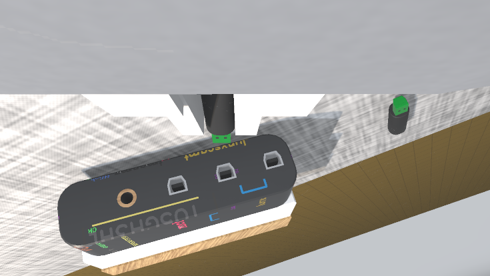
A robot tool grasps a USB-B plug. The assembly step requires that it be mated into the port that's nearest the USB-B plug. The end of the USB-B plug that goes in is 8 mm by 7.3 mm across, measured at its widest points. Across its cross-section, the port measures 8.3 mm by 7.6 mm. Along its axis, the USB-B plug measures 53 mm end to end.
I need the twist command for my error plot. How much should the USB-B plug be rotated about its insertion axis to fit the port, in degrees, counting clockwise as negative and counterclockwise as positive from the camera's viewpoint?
16°
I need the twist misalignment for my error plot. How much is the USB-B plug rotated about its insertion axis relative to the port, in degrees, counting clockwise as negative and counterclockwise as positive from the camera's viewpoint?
-16°
